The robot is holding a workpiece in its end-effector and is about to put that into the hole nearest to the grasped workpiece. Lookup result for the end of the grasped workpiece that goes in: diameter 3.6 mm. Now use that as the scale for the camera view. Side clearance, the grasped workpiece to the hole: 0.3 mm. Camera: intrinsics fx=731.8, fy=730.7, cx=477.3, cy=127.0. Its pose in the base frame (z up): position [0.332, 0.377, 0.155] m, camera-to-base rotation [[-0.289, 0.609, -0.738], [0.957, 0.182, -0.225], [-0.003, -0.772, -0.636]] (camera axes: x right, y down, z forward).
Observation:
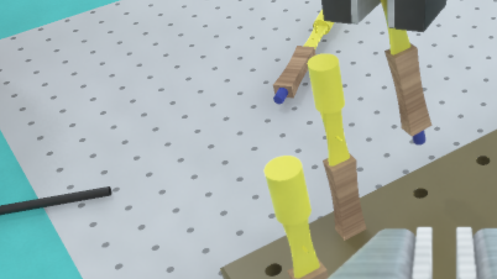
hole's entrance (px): (420, 193)
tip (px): (419, 141)
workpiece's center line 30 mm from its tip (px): (400, 49)
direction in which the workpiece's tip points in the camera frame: [0.11, 0.78, 0.62]
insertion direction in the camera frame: [0.00, 0.77, 0.64]
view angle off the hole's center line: 46°
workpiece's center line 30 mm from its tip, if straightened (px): (413, 50)
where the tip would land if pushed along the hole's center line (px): (422, 180)
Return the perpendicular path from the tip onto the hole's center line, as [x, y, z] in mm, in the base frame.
[4.9, 1.2, 0.0]
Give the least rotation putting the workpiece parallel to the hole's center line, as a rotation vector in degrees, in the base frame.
[-6, -1, 0]
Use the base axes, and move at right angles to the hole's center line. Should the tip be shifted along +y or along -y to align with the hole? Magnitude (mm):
+y, 1.2 mm
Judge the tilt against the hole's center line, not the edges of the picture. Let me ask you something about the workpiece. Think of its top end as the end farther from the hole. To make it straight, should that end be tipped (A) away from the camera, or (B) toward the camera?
B
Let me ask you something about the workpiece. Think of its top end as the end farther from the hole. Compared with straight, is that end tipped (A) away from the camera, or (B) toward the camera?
A
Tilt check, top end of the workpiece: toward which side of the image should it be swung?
Right
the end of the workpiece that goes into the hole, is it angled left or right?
right
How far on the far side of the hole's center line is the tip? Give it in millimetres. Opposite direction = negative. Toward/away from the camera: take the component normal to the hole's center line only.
5.0
